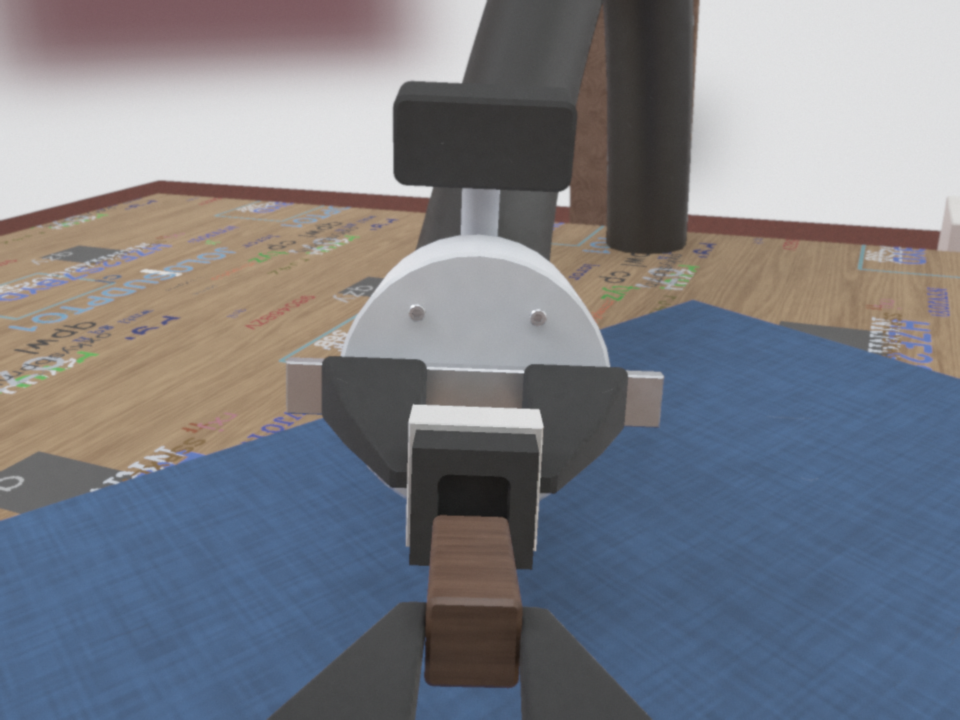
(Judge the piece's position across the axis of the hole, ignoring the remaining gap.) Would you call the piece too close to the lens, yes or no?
Yes
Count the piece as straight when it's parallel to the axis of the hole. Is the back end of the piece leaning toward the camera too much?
Yes
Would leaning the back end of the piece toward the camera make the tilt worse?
Yes
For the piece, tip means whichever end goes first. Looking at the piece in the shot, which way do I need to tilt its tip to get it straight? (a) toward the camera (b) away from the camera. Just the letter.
a
